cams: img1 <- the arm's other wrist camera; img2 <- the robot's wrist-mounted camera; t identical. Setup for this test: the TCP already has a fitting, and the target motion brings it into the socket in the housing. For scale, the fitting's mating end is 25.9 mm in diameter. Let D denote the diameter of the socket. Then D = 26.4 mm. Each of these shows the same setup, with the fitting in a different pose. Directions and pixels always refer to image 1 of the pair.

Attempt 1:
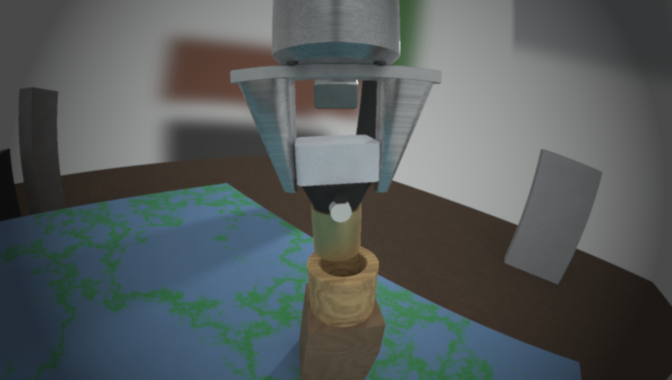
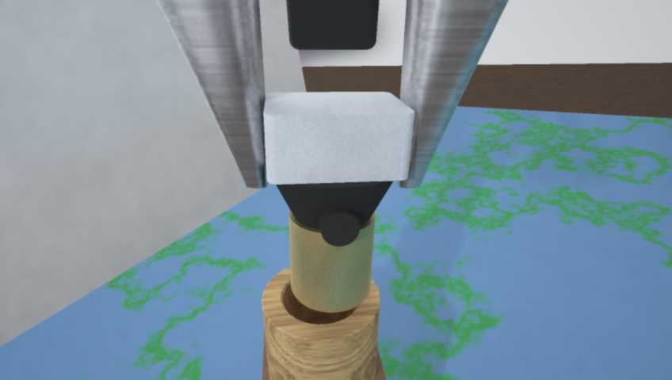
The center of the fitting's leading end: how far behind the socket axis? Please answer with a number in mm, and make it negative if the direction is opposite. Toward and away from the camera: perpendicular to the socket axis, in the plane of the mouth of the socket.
3.6
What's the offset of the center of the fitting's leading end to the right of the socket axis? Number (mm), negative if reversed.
-3.4
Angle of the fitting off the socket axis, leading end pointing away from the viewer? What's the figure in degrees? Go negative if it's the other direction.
2
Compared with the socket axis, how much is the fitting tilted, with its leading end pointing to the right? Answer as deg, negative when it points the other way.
1
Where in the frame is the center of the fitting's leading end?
[337, 248]

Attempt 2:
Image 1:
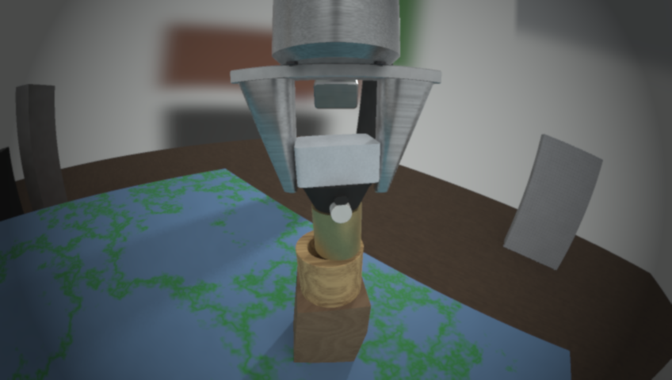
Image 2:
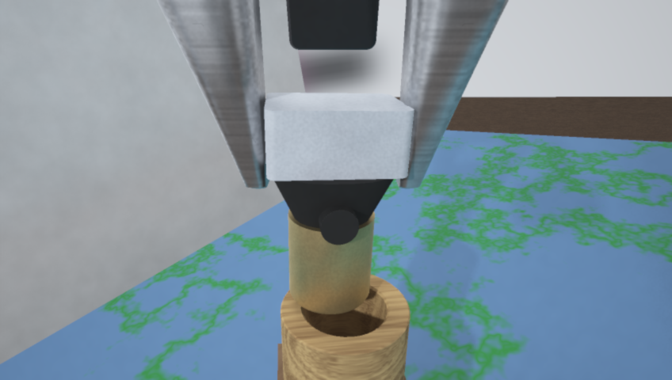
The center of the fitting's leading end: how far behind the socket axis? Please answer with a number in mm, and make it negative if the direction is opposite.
-5.3
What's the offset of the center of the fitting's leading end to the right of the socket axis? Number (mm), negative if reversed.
4.9
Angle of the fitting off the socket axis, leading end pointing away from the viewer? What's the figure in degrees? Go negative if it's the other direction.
0
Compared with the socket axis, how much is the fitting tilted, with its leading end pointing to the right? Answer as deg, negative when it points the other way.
1
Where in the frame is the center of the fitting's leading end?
[337, 247]

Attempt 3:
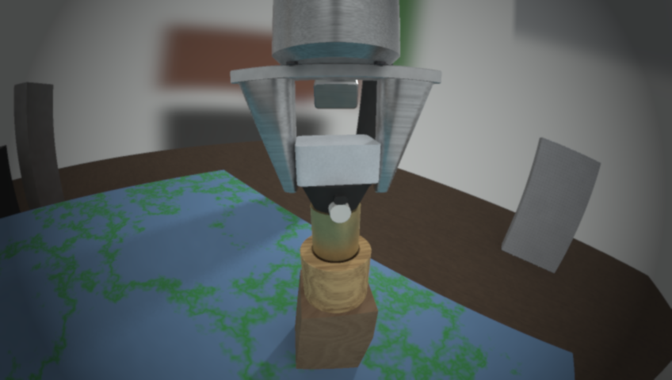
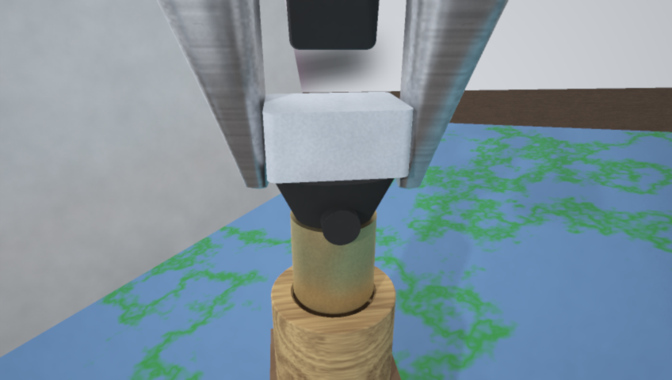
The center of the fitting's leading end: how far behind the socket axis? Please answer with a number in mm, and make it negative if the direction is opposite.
0.1
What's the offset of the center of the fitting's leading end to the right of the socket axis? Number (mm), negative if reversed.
0.0
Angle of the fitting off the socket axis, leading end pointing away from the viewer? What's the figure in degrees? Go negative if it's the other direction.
0
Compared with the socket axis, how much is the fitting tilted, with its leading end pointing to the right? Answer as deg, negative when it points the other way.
0
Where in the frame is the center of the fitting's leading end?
[335, 247]

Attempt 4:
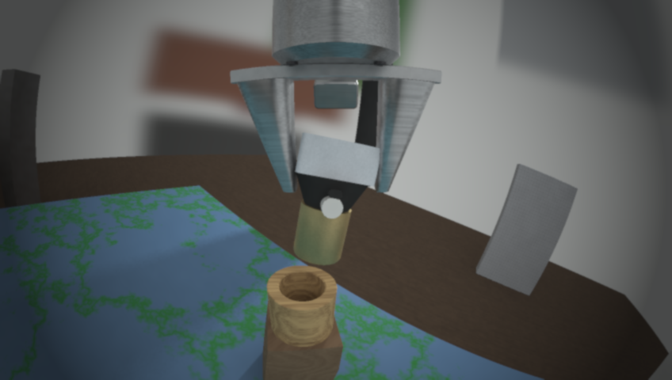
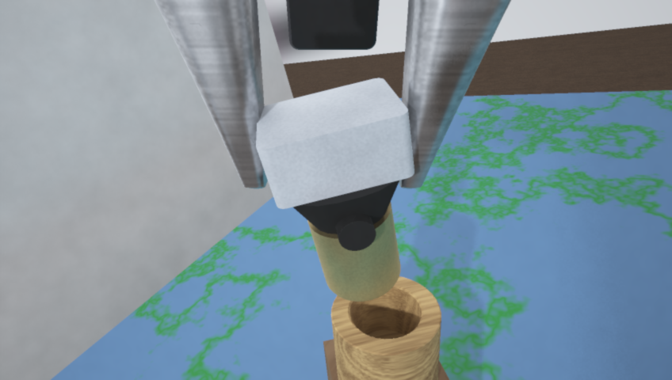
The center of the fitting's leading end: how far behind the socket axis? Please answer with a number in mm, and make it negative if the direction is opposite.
2.7
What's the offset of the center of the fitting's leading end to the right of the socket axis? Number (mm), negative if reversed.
7.8
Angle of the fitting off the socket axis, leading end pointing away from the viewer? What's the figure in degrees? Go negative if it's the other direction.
-7
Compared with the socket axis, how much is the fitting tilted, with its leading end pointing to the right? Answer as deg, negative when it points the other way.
-7
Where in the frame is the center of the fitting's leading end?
[316, 253]

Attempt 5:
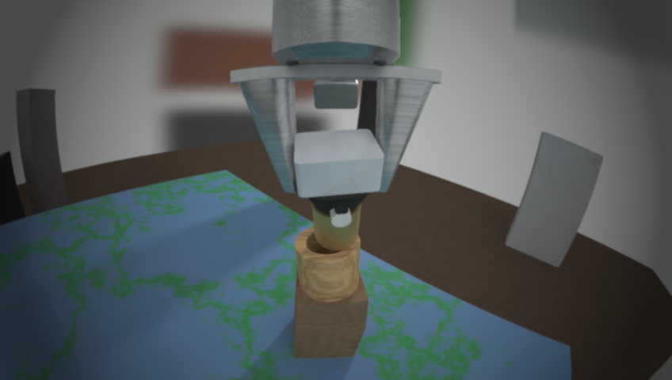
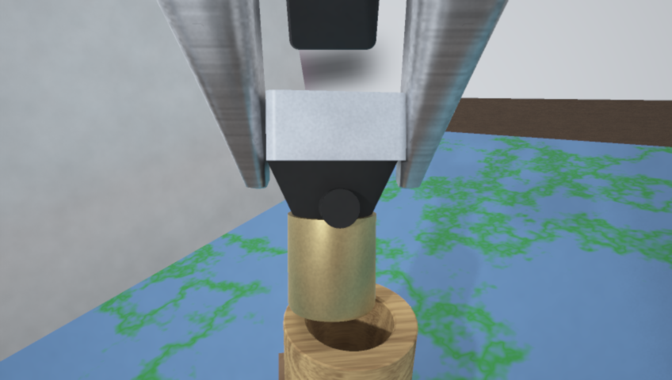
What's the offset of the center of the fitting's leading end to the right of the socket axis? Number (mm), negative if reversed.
5.8
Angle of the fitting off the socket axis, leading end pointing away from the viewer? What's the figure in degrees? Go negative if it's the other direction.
17
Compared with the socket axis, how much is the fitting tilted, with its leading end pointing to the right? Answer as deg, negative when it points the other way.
-1
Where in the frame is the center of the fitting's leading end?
[336, 234]
